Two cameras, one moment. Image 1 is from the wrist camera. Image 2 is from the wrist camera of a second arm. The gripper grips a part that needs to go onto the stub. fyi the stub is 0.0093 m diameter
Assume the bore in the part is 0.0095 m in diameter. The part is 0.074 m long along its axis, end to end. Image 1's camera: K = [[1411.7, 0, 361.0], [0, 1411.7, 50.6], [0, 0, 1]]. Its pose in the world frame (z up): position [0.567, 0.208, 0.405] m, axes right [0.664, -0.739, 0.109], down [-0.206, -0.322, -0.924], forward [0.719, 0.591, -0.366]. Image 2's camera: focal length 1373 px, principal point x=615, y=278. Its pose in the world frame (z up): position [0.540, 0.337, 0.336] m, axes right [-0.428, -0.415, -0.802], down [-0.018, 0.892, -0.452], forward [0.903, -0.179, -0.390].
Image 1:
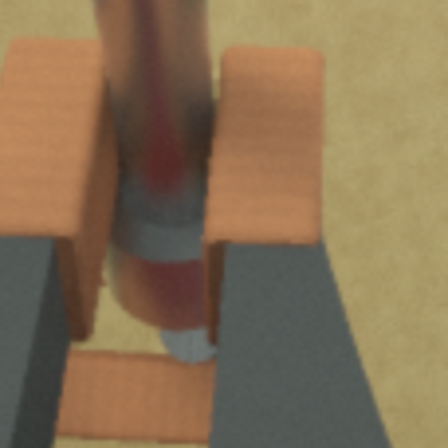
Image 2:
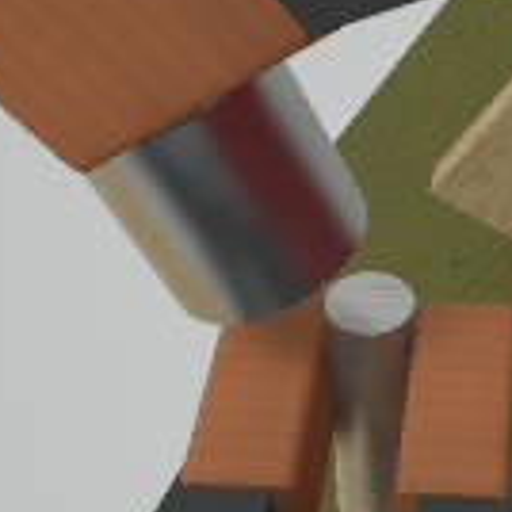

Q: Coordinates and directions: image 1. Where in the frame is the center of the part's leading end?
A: x=182, y=255
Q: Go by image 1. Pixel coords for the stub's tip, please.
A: x=193, y=327
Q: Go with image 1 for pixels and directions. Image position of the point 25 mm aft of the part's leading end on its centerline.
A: x=171, y=167
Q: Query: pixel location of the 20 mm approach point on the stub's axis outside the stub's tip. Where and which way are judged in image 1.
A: x=181, y=331
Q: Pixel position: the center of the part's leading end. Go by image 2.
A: x=271, y=248
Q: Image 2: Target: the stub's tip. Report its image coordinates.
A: x=369, y=302
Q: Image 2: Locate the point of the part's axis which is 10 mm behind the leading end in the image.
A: x=223, y=173
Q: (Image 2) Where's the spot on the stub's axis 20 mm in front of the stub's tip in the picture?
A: x=363, y=151
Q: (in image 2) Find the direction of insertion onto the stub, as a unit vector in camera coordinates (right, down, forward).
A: [-0.09, 0.73, 0.68]
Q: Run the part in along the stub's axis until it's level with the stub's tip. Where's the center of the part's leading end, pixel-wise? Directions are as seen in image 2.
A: x=277, y=307
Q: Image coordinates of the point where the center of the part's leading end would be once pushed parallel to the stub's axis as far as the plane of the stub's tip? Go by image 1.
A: x=187, y=256
